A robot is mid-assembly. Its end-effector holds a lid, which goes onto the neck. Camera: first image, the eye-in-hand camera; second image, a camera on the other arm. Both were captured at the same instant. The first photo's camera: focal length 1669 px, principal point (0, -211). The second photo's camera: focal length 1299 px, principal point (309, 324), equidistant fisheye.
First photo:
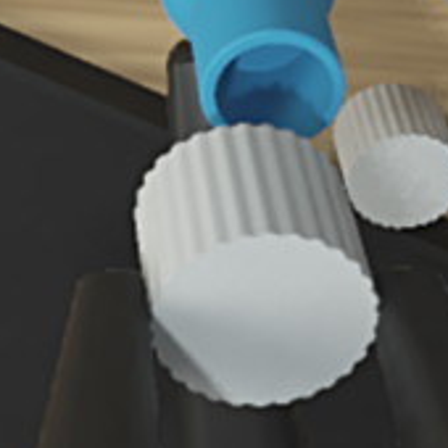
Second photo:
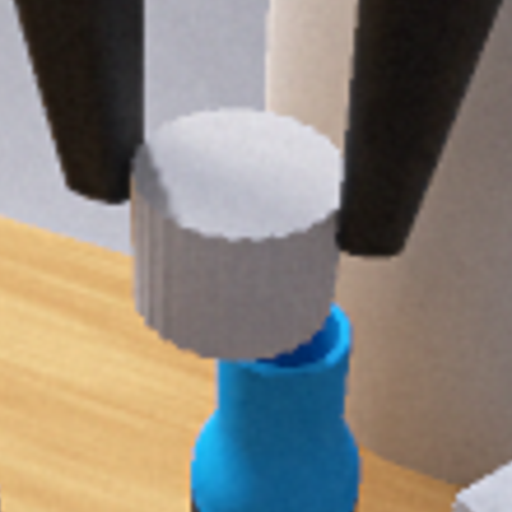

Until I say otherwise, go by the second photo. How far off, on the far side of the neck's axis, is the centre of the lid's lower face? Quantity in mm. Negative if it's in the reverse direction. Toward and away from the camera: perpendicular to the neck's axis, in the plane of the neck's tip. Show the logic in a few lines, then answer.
The second photo: leading end at (232, 289), neck at (285, 328)
The first photo: leading end at (240, 208), neck at (273, 92)
Let g be the gap along the axis, d the offset away from the second photo's camera, and s the offset to the right in the second photo
s ≈ -5.6 mm
In the second photo it looks 3.5 mm out along the axis: 0.74 g + 0.67 d + 0.02 s = 3.5
In the first photo it looks 10.1 mm out along the axis: 0.6 g - 0.8 d - 0.03 s = 10.1
Solving: g = 9.6 mm, d = -5.2 mm
Answer: -5.2

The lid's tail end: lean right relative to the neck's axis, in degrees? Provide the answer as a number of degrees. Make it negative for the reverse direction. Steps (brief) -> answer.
Leading end at (232, 289)
10 mm back along its center line: (237, 211)
If it were straight, that would be at (235, 210)
The difference has a component of 2.5 px right
At about 10.56 px/mm, that's 2.5 / 10.56 = 0.2 mm
Its tail end leans asin(0.2 / 10) = 1° that way, so its leading end points left
Answer: 1

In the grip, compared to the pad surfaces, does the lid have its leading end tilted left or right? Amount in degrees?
Left, 2 degrees
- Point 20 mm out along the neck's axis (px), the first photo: (302, 226)
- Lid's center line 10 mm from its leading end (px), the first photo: (255, 282)
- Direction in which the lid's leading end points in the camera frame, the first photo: [-0.01, -0.45, 0.90]
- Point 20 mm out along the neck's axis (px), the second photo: (295, 177)
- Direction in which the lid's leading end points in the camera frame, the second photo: [-0.09, 0.72, 0.69]
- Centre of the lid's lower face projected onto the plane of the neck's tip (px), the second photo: (230, 359)
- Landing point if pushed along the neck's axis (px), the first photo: (229, 145)
